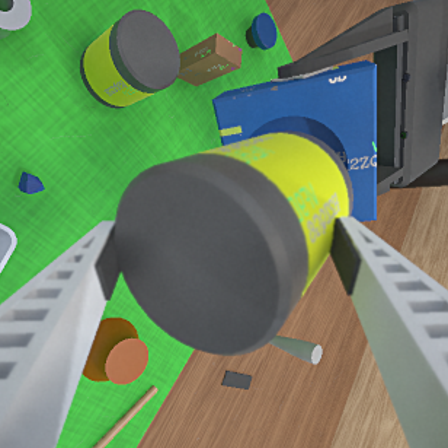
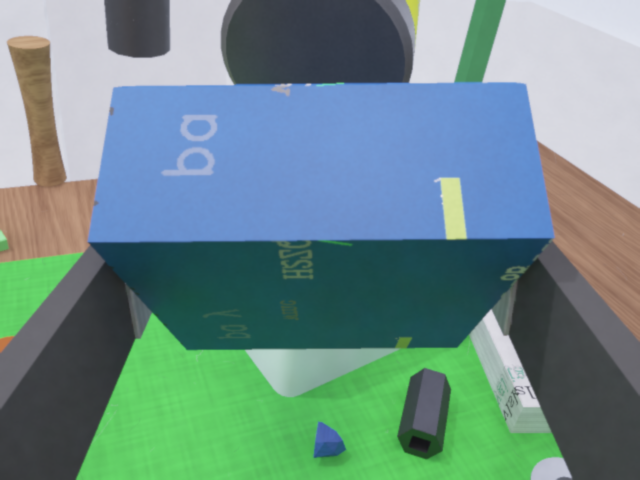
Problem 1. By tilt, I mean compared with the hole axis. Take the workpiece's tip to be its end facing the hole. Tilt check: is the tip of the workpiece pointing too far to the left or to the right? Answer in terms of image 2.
left
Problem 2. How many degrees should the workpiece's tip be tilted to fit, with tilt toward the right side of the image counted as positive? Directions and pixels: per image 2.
10°
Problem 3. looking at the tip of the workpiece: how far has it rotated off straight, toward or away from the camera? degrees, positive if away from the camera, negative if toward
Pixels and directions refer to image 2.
-16°
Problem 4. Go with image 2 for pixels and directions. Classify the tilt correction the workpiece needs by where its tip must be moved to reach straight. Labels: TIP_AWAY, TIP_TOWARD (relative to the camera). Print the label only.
TIP_AWAY
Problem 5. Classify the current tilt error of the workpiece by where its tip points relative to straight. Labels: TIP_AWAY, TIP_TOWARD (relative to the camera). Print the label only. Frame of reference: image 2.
TIP_TOWARD
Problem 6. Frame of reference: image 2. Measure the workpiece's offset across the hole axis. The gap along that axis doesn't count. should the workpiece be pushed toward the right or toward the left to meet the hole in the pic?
toward the left
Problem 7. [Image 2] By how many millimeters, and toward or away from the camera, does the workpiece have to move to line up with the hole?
0.8 mm away from the camera.
